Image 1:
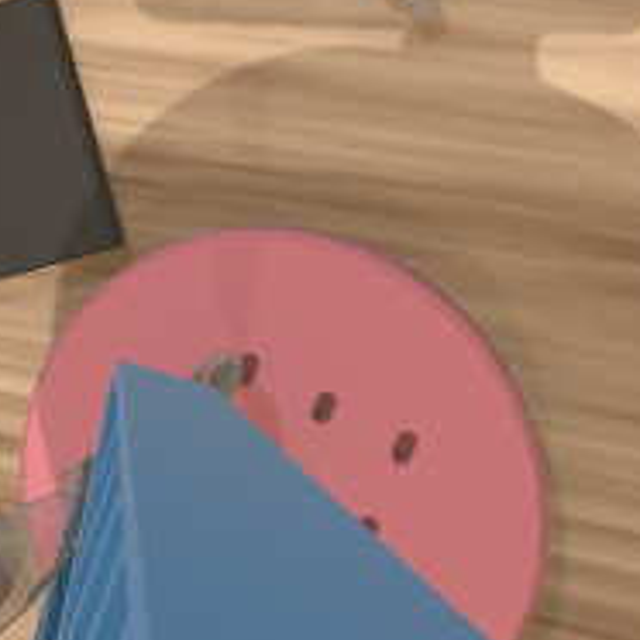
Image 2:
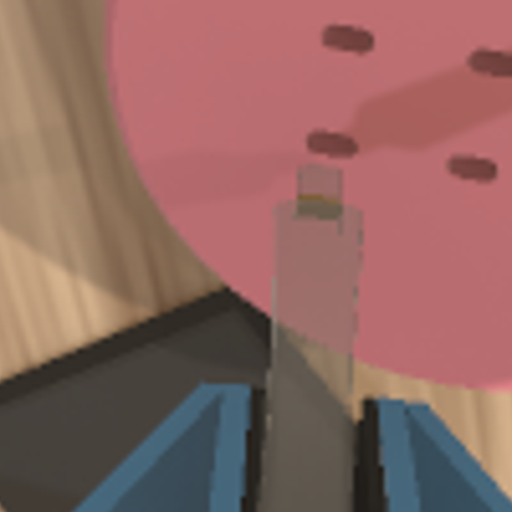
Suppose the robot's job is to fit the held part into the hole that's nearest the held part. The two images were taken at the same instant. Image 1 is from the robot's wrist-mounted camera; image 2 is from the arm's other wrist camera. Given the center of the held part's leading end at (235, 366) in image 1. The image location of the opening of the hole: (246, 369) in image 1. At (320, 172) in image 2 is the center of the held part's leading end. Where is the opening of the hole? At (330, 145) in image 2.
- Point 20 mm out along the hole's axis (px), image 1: (212, 410)
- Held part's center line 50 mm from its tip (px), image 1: (60, 521)
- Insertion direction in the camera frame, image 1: [0.29, 0.00, 0.96]
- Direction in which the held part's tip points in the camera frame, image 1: [0.39, -0.06, 0.92]
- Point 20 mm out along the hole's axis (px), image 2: (302, 301)
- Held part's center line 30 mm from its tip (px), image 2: (307, 462)
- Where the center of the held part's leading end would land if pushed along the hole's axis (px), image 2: (323, 156)
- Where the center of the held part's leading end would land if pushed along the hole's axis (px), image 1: (238, 362)
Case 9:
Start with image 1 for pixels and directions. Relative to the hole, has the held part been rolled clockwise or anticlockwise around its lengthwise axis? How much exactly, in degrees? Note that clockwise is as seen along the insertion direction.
Can't tell exactly from this view: probably between 5° clockwise and 23° anticlockwise. A closer look or another angle would help.
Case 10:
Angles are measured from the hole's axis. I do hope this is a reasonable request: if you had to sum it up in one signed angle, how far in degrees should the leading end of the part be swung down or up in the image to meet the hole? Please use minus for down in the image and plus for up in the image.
-3°
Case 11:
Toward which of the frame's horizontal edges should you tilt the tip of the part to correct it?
Toward the bottom edge
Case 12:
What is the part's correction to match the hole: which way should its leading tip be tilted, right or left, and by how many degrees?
Left, 6 degrees
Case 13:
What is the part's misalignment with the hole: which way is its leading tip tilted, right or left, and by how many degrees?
Right, 6 degrees
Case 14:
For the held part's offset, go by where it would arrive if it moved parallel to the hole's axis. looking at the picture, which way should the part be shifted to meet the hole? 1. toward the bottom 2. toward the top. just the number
1
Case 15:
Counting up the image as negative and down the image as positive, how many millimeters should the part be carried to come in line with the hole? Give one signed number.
+0.9 mm
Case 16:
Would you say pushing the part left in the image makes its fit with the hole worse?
Yes
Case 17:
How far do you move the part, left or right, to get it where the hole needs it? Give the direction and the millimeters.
1.0 mm right
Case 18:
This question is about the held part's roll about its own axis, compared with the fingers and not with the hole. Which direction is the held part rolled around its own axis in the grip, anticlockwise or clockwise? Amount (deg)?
Can't tell exactly from this view: probably between 23° clockwise and 5° anticlockwise. A closer look or another angle would help.
